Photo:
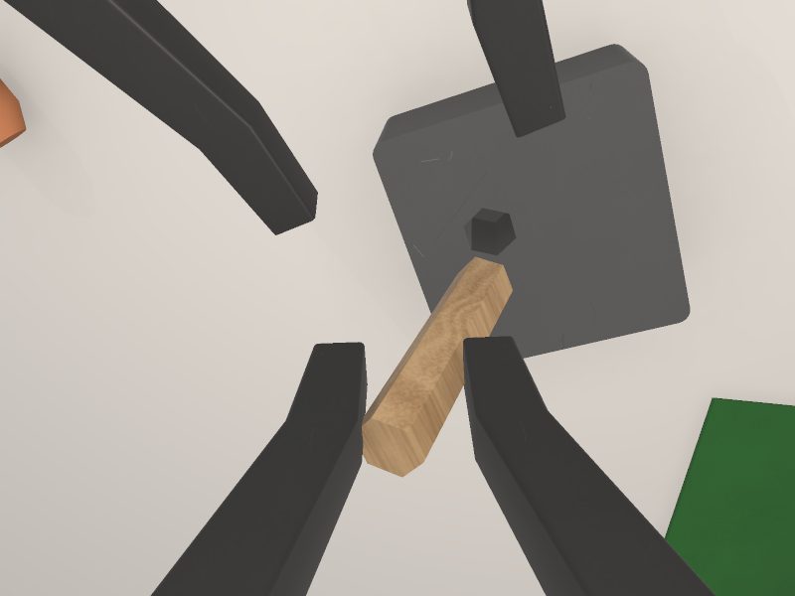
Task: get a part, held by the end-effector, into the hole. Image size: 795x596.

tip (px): (485, 281)
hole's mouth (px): (489, 232)
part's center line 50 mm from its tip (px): (397, 430)
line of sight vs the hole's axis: 23°
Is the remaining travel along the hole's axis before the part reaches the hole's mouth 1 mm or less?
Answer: no
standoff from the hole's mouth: 24.0 mm
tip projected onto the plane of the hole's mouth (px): (484, 238)
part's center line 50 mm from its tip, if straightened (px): (487, 422)
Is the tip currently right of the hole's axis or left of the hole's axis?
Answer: left
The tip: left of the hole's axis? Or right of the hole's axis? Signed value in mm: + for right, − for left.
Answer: -1.5
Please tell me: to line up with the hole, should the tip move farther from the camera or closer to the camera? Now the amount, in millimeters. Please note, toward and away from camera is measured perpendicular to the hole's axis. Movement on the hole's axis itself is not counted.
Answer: closer, 1.8 mm
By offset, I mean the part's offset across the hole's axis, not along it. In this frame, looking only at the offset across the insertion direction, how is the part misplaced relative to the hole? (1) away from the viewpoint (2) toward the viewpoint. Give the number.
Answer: 1
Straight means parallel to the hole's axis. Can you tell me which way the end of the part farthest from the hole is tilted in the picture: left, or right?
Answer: Left
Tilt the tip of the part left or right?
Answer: Left
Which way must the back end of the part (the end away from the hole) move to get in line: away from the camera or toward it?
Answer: Toward it
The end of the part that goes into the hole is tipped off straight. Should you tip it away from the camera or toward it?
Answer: away
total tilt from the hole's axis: 18°
